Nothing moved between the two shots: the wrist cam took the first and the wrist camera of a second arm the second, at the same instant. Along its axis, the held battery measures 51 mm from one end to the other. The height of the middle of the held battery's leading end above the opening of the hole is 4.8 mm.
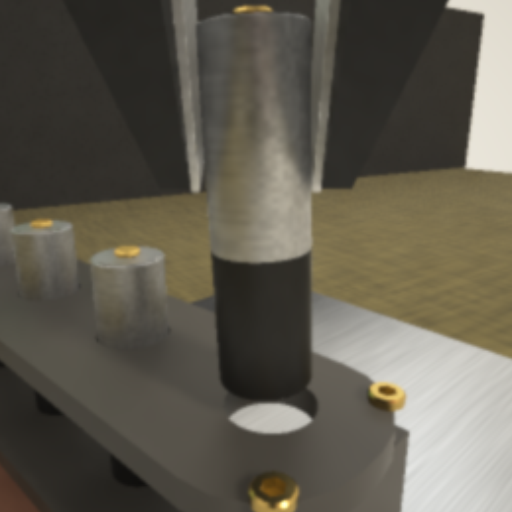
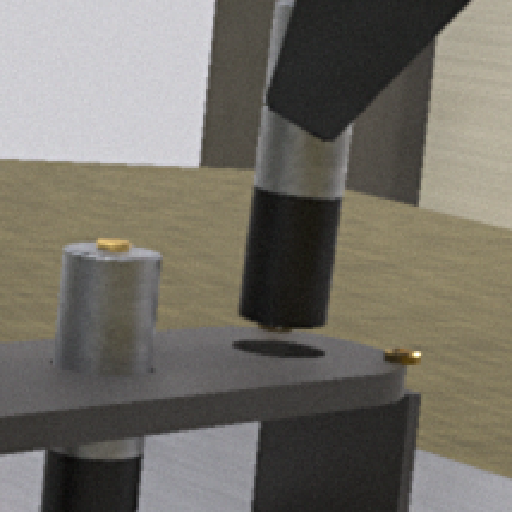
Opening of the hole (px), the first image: [270, 402]
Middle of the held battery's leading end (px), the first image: [265, 376]
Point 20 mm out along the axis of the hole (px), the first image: [271, 283]
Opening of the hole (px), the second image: [278, 348]
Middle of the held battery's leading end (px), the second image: [281, 319]
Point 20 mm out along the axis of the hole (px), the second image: [291, 224]
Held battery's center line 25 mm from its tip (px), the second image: [301, 164]
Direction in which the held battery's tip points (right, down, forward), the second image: [-0.13, 0.98, 0.14]
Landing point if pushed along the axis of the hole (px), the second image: [278, 349]
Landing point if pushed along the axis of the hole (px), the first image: [265, 403]
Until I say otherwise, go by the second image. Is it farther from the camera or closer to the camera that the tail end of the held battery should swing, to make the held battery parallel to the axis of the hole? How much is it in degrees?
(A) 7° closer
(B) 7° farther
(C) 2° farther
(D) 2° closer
C
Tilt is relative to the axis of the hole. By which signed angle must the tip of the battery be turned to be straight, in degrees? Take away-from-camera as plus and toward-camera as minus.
-2°
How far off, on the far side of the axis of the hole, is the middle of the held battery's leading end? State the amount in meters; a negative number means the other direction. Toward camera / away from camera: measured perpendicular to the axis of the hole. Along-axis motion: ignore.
-0.0008
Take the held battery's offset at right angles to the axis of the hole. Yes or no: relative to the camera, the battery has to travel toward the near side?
No
